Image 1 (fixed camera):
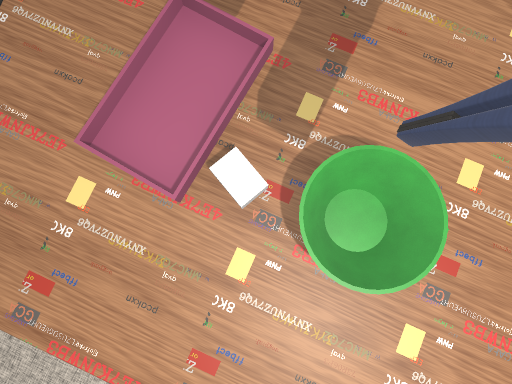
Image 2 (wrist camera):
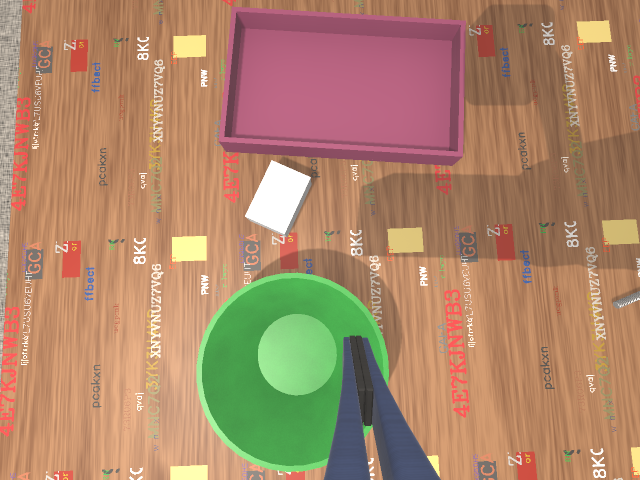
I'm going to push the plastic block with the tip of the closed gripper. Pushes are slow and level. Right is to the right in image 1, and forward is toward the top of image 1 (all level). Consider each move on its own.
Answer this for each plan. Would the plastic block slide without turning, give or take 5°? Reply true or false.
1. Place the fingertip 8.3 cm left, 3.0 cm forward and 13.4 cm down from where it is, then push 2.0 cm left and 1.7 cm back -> false
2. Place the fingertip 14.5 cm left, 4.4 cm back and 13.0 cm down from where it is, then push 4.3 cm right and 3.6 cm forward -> false
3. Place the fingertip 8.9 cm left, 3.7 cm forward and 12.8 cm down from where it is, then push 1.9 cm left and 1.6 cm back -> false
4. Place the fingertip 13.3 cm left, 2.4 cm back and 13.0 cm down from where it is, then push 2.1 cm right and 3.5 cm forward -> false
